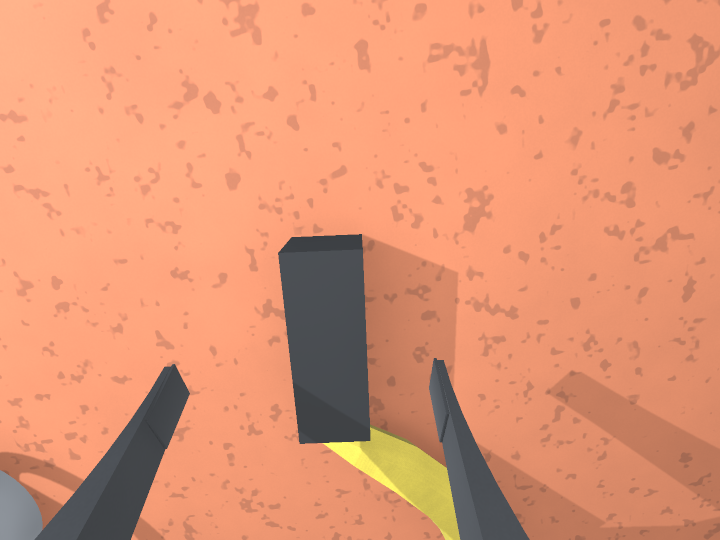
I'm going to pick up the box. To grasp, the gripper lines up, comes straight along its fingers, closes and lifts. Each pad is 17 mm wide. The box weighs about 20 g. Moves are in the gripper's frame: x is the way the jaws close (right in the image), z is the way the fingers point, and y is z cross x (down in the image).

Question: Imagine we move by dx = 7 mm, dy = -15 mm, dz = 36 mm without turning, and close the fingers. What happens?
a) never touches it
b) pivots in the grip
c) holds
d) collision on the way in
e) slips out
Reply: c
